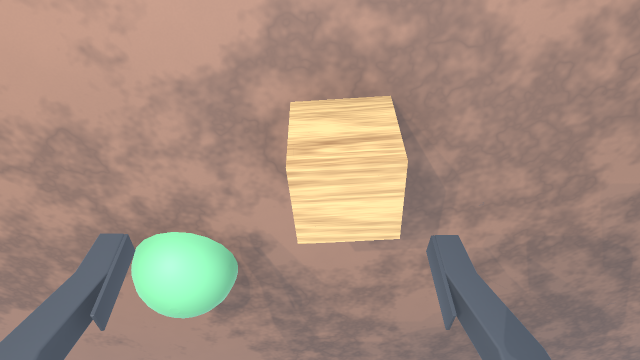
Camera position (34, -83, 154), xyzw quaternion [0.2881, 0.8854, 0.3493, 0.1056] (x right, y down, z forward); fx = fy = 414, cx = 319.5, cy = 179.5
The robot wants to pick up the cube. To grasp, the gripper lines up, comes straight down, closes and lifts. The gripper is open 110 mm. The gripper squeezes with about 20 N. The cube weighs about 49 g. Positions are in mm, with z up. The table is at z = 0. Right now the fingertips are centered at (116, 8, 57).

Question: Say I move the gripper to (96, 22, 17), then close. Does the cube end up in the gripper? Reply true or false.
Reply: true
